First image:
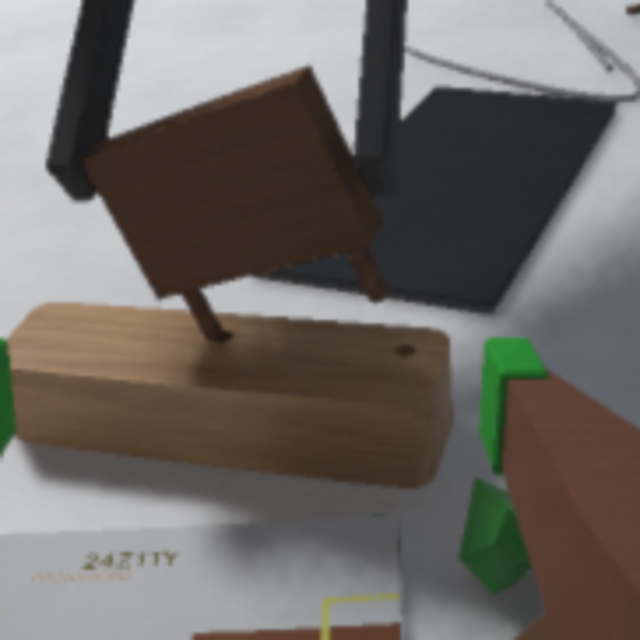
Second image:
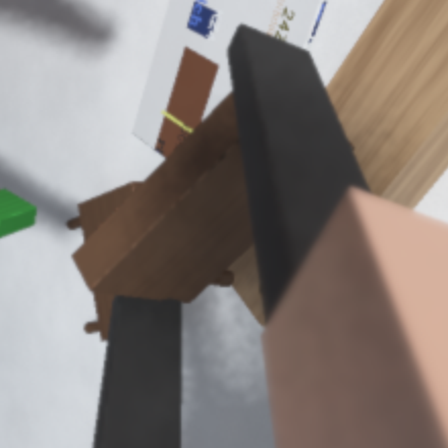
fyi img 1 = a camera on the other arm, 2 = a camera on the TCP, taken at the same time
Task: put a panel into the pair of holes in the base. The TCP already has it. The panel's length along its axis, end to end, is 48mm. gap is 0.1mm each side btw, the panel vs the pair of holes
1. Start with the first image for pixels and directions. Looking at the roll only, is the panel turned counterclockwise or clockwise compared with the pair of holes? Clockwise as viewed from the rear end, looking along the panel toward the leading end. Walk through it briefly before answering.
Across its leading end, its midline runs from (207, 338) to (389, 296)
Matched to the pair of holes, that would run from (206, 340) to (390, 294)
So it's rolled about 2° clockwise
So: clockwise
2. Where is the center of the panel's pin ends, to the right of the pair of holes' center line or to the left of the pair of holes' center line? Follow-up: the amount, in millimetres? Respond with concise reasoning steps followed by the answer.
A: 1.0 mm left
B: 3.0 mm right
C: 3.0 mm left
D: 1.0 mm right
Leading end at (294, 318), pair of holes at (312, 343)
Gap along the axis ≈ 7.3 mm
Pushed straight in, it lands at (298, 347)
Its miss has a component of 14.1 px left
Scale that way ≈ 4.74 px/mm
Offset = 14.1 / 4.74 = 3.0 mm
So: C
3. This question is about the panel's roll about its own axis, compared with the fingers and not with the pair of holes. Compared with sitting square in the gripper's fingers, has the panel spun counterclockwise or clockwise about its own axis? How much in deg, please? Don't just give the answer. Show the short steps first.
Across its leading end, its midline runs from (207, 338) to (389, 296)
Square in the fingers, that would run from (202, 347) to (393, 288)
So it's rolled about 9° clockwise
So: clockwise, 9 deg
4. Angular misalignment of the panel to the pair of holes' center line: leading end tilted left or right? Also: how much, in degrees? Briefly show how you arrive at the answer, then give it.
Leading end at (294, 318)
30 mm back along its center line: (230, 194)
If it were straight, that would be at (276, 187)
The difference has a component of 46.9 px left
At about 5.11 px/mm, that's 46.9 / 5.11 = 9.2 mm
Its rear end leans asin(9.2 / 30) = 18° that way, so its leading end points right
So: right, 18 deg
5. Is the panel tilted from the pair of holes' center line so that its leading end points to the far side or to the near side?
near side
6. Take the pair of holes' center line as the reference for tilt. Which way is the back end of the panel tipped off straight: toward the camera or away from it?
The back end is tipped away from the camera.
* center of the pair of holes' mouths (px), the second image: (305, 234)
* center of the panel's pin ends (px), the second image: (286, 224)
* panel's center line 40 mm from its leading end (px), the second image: (193, 191)
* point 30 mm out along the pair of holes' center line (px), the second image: (218, 247)
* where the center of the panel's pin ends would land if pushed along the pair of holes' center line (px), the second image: (305, 222)
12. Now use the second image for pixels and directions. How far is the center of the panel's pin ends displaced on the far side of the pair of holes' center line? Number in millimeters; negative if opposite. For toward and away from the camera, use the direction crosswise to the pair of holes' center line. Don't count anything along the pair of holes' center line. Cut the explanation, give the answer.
-0.6
